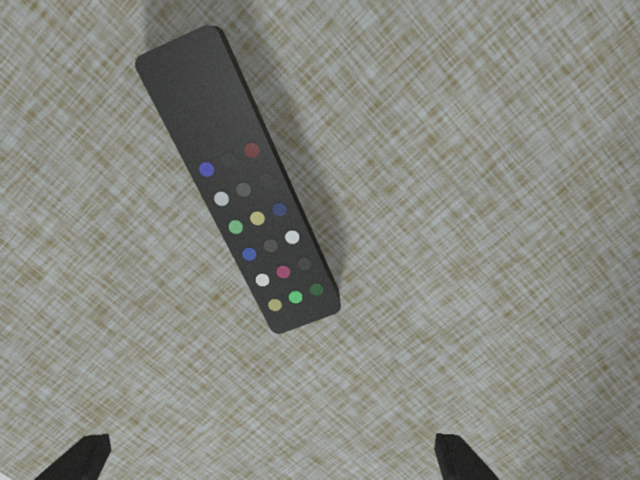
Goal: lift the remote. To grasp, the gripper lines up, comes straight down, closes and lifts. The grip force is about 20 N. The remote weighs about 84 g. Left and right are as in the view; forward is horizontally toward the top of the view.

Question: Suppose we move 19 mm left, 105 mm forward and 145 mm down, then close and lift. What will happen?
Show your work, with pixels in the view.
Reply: Open fingertips: [151, 24] and [342, 26]
Their height above the table: 8 mm
Way in: clear.
The fingers overlap it by 8 mm from their tips.
They only catch its edge, so the first finger pushes it aside.
Answer: A finger catches its edge, and pushes it aside.
